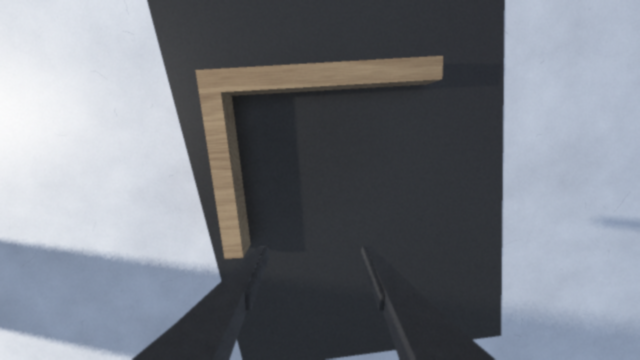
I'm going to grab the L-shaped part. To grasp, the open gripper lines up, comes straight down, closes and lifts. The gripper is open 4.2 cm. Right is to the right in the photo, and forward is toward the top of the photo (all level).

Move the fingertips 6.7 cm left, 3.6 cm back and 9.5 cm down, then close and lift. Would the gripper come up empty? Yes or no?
No

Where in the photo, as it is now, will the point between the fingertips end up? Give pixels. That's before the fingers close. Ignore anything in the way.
[237, 235]
